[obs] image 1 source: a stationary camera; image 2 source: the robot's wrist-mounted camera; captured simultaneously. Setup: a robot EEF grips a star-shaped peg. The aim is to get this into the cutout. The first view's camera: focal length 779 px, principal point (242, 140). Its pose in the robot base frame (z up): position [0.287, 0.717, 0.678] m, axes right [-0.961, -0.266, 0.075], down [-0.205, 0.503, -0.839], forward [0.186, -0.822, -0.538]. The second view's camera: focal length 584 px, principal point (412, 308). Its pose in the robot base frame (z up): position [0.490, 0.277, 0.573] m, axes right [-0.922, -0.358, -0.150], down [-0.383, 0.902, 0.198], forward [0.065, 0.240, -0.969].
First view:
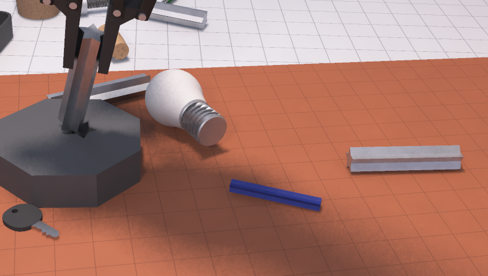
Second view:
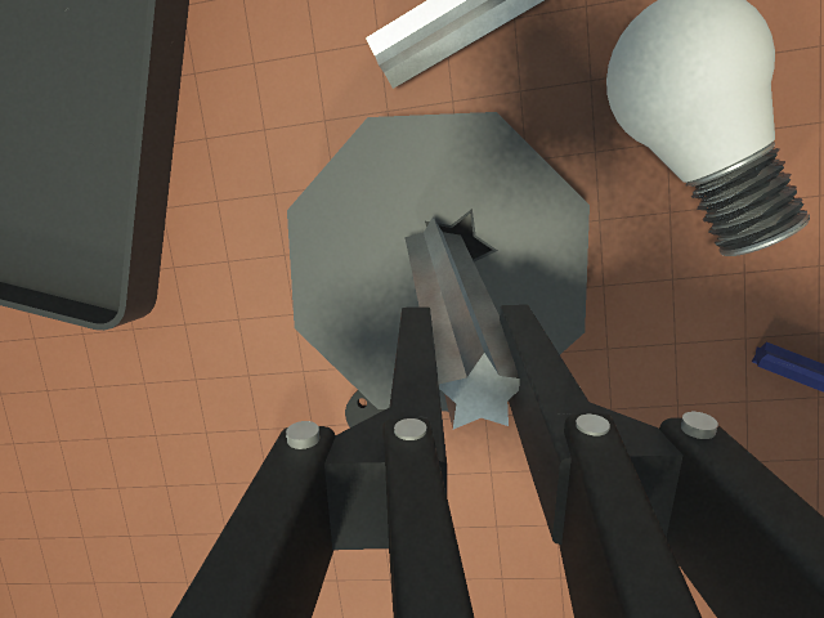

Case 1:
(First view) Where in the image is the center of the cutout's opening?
(80, 128)
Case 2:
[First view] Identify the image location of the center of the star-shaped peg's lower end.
(70, 123)
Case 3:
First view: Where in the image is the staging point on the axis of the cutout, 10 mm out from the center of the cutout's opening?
(80, 116)
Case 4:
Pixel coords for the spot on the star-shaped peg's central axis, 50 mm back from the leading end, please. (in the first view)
(82, 71)
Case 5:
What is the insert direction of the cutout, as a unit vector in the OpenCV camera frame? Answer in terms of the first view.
[-0.07, 0.84, 0.54]
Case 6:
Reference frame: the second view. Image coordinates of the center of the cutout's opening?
(456, 247)
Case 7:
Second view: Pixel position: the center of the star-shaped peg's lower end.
(432, 244)
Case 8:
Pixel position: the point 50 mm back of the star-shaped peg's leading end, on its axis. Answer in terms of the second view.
(455, 315)
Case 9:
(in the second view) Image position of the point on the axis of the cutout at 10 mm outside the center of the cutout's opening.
(453, 250)
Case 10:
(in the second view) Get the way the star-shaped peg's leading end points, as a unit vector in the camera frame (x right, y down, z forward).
[-0.08, -0.43, 0.90]
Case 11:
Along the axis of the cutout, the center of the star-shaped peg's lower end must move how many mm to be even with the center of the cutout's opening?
3 mm
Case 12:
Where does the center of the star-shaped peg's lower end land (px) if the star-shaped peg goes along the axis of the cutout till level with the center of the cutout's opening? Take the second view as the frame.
(434, 243)
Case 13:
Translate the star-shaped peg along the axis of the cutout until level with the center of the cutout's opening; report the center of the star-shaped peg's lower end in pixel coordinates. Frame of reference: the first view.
(70, 127)
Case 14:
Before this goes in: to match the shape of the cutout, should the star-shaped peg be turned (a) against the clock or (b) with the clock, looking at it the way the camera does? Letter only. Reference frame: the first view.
b
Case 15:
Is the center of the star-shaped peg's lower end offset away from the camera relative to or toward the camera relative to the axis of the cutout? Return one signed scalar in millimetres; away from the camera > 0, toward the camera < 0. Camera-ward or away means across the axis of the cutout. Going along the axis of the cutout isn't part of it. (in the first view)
+2
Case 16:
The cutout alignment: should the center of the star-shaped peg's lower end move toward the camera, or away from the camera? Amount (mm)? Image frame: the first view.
Toward, 2 mm
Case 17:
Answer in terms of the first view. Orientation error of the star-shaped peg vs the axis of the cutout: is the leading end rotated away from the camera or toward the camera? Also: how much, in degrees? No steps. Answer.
Away, 15.8°
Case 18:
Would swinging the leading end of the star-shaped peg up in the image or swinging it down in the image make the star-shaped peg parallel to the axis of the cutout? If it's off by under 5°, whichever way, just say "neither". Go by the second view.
Down
